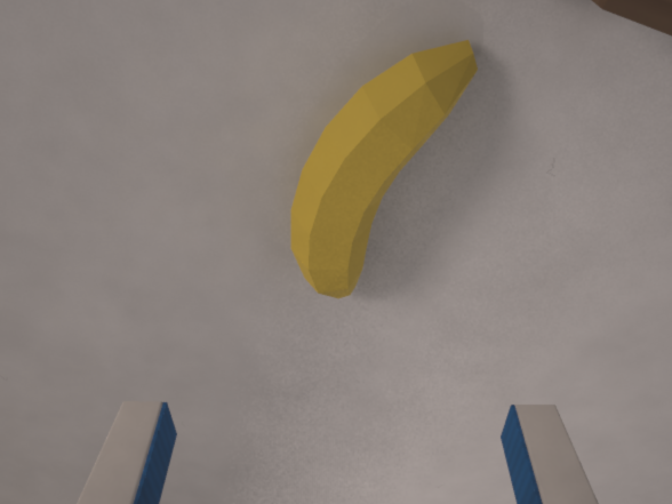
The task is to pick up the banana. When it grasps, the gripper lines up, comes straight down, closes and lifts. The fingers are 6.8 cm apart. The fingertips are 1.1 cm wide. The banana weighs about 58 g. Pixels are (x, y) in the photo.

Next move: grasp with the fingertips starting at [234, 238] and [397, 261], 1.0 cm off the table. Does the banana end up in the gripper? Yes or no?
Yes
